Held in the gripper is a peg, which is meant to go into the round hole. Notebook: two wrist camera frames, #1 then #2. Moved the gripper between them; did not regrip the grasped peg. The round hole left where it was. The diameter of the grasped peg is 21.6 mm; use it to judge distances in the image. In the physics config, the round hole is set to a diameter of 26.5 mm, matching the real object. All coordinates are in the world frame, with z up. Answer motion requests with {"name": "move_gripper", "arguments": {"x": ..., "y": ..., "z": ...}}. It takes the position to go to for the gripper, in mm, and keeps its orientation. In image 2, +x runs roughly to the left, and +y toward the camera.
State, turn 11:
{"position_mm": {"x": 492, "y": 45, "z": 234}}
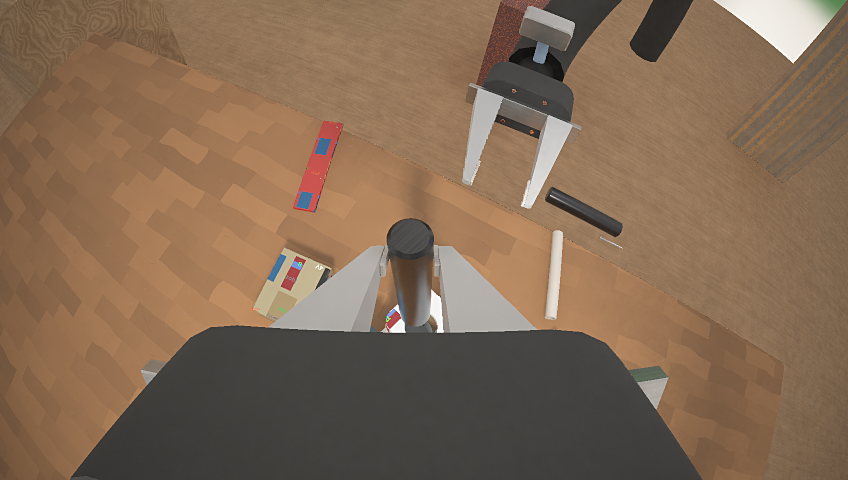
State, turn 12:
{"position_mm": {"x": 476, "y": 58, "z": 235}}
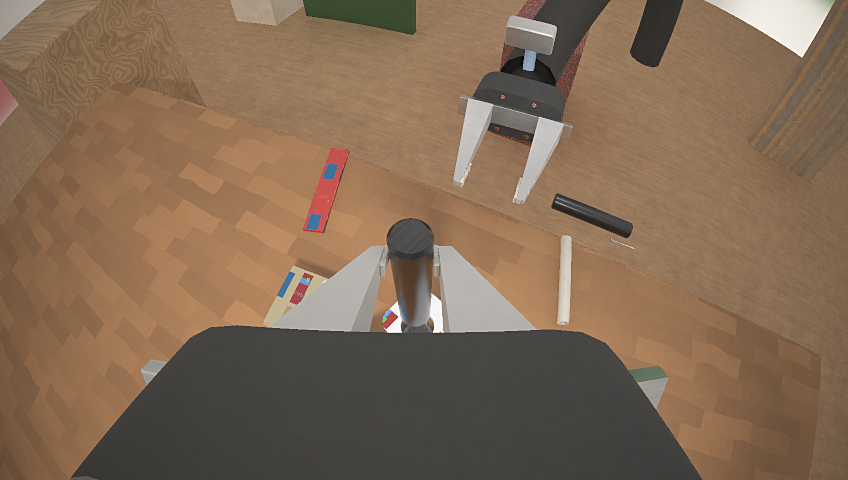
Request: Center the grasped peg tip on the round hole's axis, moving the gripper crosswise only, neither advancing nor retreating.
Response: {"name": "move_gripper", "arguments": {"x": 475, "y": 58, "z": 235}}
